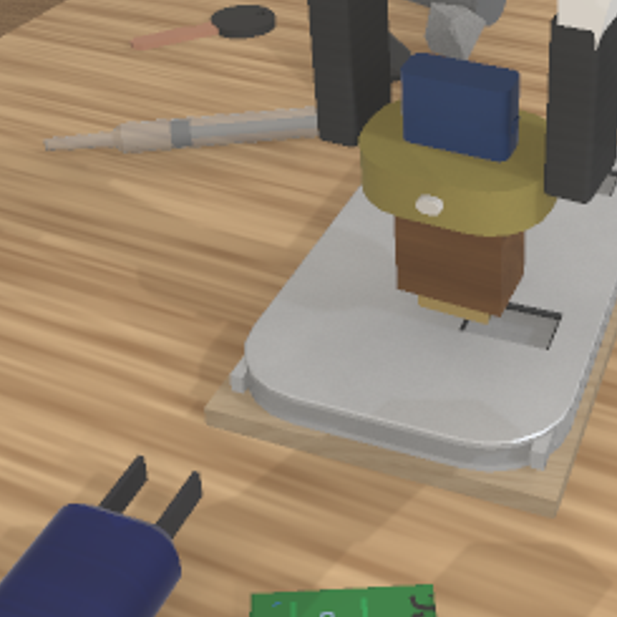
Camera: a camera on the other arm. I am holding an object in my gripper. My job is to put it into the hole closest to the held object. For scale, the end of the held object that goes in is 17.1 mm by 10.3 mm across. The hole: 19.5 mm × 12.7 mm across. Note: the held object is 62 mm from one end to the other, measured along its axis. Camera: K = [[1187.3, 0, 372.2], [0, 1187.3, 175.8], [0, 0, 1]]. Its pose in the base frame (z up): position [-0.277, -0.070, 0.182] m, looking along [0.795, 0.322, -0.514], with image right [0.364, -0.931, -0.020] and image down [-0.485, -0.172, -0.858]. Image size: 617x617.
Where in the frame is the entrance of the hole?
(511, 321)
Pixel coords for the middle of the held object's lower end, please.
(460, 302)
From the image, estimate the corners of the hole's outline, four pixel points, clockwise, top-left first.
(478, 297), (559, 314), (546, 347), (462, 329)
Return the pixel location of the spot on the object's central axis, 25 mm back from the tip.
(460, 216)
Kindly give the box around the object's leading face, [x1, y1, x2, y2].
[420, 280, 501, 324]
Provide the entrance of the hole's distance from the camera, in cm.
27.6 cm
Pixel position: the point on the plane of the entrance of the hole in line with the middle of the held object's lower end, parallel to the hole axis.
(460, 311)
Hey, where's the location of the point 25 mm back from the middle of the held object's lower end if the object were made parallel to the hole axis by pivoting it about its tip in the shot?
(463, 211)
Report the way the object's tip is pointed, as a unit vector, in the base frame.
[0.08, 0.00, -1.00]
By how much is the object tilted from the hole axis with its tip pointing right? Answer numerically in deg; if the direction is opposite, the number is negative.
1
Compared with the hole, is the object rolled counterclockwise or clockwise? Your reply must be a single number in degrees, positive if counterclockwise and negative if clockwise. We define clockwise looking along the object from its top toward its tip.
-4
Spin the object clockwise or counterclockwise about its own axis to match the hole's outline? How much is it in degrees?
counterclockwise, 4°
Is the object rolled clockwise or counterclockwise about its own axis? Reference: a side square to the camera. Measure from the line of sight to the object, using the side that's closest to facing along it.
clockwise
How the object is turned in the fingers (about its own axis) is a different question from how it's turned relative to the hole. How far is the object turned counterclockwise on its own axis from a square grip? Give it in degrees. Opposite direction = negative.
3
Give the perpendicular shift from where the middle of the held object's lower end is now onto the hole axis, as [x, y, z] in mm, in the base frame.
[0.1, -12.1, 0.0]
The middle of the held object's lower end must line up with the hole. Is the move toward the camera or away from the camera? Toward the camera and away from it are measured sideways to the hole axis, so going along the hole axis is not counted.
toward
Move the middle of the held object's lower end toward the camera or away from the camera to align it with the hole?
toward
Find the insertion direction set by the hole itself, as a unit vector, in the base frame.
[0.00, 0.00, -1.00]
